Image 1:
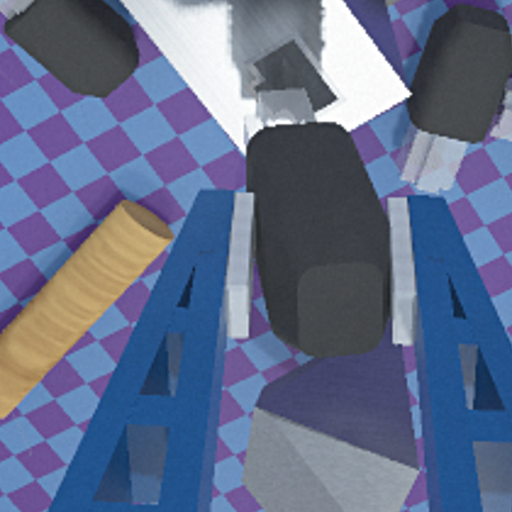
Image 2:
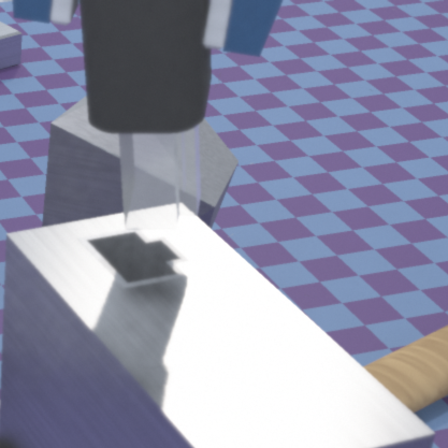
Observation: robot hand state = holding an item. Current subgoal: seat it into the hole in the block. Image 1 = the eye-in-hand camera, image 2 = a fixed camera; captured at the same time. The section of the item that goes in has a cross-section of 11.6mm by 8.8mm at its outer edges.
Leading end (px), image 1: (282, 126)
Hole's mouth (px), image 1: (296, 81)
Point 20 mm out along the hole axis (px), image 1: (303, 162)
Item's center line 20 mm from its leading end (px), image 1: (306, 201)
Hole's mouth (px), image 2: (131, 256)
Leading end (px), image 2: (155, 206)
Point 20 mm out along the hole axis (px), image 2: (143, 112)
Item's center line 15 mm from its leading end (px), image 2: (150, 101)
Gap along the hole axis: 5 mm
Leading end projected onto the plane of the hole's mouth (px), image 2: (152, 244)
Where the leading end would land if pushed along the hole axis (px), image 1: (280, 105)
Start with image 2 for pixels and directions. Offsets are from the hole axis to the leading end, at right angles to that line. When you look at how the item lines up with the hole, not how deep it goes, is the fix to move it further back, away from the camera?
No
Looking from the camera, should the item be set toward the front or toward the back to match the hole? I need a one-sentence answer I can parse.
It should be set toward the front.
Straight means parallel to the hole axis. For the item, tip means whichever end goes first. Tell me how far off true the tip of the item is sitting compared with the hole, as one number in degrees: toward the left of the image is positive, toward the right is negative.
-7°
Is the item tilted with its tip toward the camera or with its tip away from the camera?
It's tilted 5° with its tip away from the camera.
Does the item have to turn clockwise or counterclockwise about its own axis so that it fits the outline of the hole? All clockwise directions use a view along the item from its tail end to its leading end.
Counterclockwise
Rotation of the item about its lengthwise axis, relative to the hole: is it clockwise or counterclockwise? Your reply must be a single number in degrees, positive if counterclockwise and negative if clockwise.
-33
